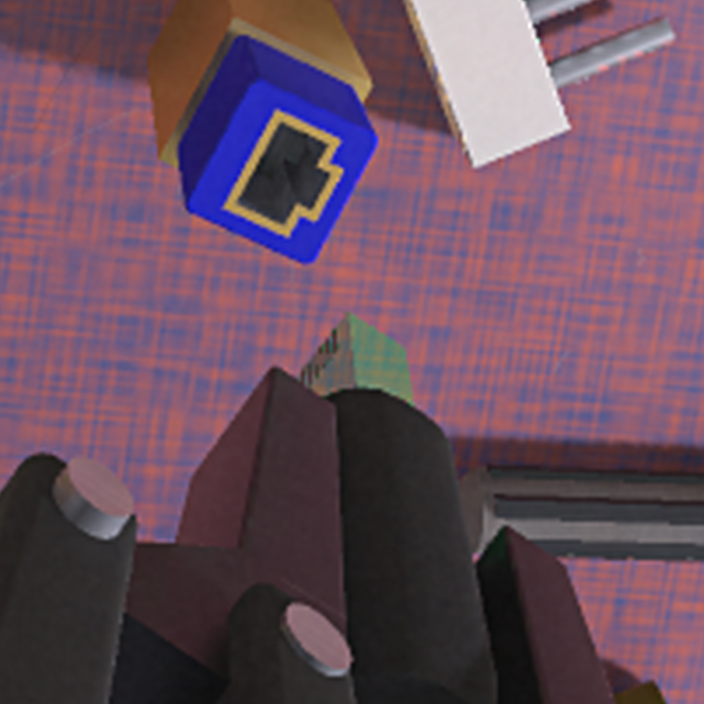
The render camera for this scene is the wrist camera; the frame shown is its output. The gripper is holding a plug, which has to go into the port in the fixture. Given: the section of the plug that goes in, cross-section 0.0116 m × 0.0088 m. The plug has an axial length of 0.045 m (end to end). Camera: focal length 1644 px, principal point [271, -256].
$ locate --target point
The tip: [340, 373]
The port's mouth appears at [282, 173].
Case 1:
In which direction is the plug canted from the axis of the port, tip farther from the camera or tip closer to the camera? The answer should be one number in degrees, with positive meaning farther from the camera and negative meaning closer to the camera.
-3.4

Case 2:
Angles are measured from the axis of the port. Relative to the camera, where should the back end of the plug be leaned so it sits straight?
Toward the camera

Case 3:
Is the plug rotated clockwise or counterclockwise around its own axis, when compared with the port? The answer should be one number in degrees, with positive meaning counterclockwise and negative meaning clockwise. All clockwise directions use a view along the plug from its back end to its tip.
-7.2

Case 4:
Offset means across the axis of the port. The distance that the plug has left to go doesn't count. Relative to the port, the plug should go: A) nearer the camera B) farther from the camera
B

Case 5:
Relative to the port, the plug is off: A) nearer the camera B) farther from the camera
A

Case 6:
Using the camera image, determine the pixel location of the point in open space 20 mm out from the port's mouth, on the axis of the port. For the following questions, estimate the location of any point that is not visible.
[303, 242]

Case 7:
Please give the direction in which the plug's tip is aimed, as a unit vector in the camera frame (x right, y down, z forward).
[-0.02, -0.22, 0.97]

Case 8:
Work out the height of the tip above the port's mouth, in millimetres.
52.9 mm

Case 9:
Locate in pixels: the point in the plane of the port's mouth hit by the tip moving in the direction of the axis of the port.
[275, 158]

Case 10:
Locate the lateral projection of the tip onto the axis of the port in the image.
[348, 393]
